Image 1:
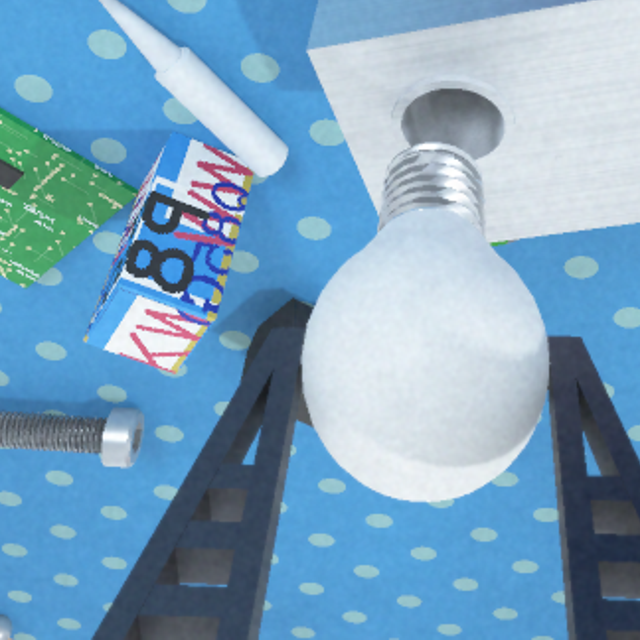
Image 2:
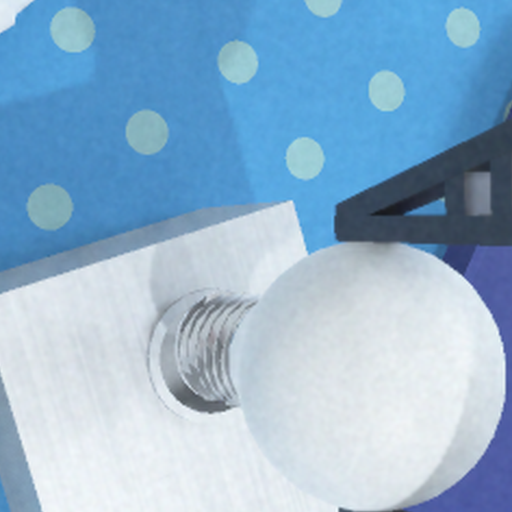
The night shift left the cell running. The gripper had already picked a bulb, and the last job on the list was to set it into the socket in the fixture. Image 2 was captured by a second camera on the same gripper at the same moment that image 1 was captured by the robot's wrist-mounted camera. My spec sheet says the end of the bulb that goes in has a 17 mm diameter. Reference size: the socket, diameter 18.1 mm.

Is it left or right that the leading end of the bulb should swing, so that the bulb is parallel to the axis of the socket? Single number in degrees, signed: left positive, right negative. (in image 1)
-1

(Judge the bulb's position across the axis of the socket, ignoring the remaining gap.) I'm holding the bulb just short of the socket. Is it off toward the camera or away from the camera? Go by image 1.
It's off away from the camera.

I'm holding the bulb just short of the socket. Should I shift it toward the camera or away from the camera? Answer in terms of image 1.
I should shift it toward the camera.

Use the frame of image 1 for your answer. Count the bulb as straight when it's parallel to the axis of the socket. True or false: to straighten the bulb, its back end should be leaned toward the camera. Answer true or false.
false

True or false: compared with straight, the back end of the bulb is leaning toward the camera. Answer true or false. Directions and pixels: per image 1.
true
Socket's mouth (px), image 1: [453, 126]
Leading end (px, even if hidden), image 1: [433, 181]
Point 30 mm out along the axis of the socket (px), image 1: [444, 272]
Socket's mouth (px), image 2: [213, 356]
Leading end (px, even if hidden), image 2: [221, 345]
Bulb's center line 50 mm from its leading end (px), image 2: [439, 386]
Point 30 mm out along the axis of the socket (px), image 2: [288, 376]
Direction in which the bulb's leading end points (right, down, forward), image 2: [-0.52, 0.01, 0.85]
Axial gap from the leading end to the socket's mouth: 10.3 mm
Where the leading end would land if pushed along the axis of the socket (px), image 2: [199, 340]
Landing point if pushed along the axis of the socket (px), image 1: [437, 135]

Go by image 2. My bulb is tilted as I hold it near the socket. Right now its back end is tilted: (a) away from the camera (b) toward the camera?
a

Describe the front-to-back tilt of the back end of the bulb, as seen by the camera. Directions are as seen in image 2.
Leaning away from the camera
